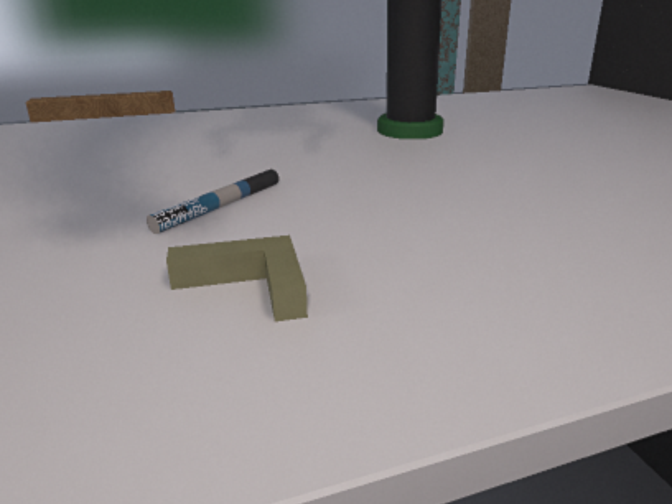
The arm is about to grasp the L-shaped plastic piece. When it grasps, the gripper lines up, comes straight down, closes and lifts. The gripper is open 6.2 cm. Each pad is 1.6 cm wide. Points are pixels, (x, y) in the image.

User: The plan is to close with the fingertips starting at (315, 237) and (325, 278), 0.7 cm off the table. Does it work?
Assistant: No.
